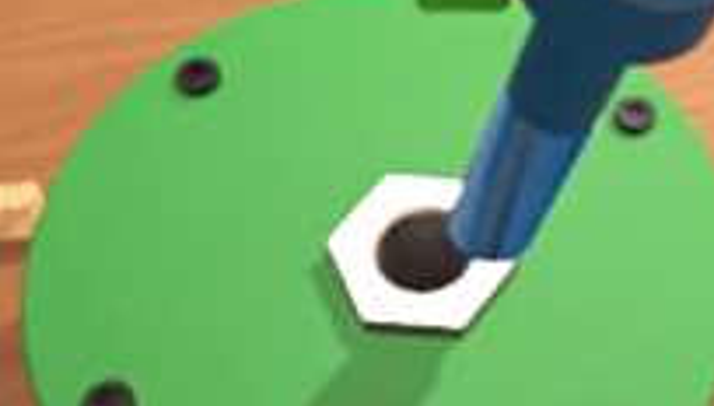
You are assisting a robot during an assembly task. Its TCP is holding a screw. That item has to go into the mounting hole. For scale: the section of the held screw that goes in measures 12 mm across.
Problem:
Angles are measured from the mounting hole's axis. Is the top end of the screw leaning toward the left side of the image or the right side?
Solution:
Right side
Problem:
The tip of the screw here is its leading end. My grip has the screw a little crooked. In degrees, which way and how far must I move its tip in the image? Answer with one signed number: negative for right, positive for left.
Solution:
-13°
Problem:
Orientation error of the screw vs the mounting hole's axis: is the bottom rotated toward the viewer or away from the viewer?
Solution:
away
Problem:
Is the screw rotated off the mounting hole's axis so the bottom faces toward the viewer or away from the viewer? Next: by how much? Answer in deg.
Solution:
away, 2°
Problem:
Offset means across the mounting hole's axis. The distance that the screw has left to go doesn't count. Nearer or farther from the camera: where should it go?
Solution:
farther
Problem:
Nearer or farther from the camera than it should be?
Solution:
nearer
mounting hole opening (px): (423, 248)
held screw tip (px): (490, 227)
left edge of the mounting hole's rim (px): (375, 250)
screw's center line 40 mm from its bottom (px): (573, 58)
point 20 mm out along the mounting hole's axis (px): (418, 172)
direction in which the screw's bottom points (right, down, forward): [-0.34, 0.52, 0.78]
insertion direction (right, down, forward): [-0.12, 0.56, 0.82]
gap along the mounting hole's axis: 14 mm
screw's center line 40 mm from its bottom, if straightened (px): (491, 43)
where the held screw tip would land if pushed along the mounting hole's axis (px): (489, 276)
